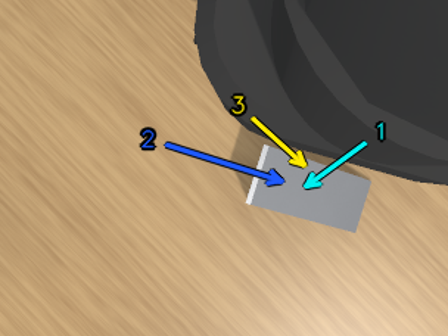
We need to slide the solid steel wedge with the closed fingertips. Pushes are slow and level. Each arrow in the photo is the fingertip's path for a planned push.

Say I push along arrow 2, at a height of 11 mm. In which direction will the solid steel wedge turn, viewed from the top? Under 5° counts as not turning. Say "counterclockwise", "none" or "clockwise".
none
